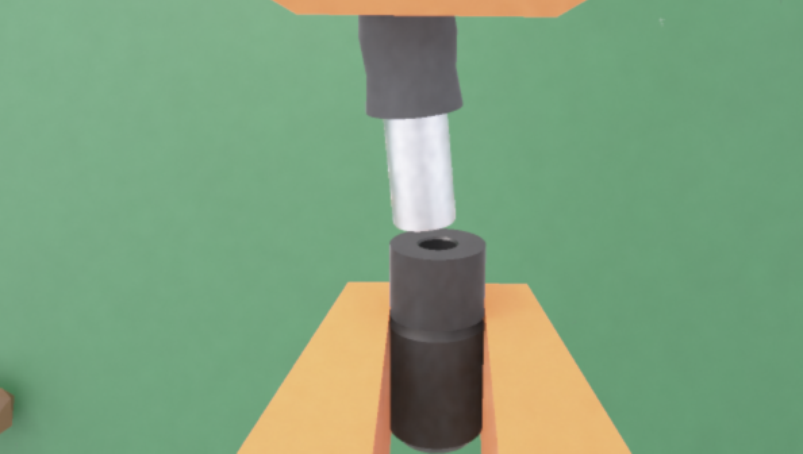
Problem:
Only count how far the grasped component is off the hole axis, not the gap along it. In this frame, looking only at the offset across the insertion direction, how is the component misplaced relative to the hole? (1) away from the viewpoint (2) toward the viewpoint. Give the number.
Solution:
2
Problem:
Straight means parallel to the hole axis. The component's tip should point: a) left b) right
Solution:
a
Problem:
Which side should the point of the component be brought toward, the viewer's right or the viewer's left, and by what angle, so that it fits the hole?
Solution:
The viewer's left, 5°
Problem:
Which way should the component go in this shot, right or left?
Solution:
It should go right.
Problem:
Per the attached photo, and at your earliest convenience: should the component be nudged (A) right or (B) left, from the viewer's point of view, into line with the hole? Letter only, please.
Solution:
A
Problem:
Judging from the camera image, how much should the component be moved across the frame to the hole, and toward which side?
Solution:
1.1 mm toward the right
